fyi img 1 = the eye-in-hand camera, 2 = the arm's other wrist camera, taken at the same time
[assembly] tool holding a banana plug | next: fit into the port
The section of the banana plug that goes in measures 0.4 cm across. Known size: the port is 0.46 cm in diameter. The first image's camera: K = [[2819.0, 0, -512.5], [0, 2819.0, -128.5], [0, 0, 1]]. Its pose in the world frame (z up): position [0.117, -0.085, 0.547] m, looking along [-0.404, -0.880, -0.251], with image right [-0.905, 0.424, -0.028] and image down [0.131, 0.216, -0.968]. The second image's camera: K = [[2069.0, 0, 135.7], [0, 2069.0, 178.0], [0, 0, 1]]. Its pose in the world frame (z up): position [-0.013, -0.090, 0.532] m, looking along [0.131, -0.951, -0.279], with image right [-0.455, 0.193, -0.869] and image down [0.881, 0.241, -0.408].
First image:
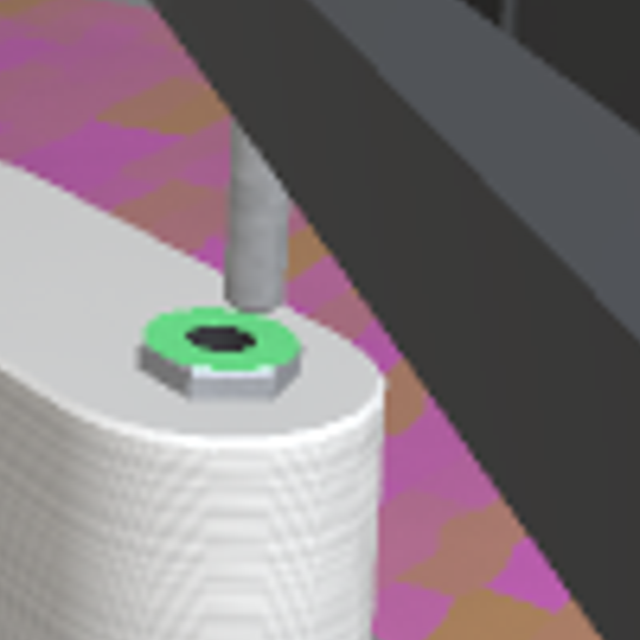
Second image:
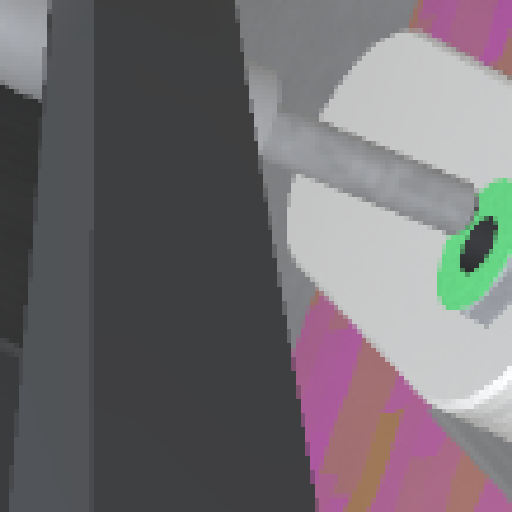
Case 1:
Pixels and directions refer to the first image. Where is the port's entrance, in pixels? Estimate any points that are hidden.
[221, 339]

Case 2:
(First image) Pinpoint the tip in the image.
[253, 304]

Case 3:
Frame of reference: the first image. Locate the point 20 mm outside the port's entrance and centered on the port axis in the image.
[232, 57]

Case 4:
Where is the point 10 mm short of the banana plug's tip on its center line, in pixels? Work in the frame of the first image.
[260, 170]

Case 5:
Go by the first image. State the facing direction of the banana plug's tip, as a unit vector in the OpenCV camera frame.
[0.04, 0.94, 0.34]

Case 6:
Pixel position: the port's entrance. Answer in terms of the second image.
[478, 245]

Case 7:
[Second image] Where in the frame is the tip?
[467, 211]

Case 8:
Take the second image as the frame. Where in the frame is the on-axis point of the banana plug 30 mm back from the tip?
[93, 59]

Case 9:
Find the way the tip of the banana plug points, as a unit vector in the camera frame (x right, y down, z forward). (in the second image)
[0.88, 0.34, 0.34]

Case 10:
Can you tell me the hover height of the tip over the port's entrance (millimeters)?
2 mm

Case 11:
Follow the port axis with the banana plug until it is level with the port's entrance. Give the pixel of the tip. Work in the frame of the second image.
[495, 225]

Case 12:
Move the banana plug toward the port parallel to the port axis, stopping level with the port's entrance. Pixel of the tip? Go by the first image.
[251, 338]

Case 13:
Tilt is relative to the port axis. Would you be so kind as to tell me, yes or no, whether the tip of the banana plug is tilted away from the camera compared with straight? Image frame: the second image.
Yes

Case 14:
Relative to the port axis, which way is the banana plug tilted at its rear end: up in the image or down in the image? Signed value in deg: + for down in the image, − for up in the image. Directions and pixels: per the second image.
3

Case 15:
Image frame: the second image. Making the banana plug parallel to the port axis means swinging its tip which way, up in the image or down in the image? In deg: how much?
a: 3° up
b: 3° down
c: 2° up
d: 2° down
b

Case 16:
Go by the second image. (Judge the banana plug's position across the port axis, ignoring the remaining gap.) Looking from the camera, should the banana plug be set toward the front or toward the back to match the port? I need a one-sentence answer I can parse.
It should be set toward the back.

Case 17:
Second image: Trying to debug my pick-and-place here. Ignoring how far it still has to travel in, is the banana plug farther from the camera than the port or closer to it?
Closer

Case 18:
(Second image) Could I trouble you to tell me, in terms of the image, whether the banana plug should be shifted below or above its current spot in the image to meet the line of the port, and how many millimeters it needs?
Below, 2 mm

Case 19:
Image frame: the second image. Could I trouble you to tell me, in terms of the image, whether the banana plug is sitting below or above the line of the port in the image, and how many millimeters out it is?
Above, 2 mm
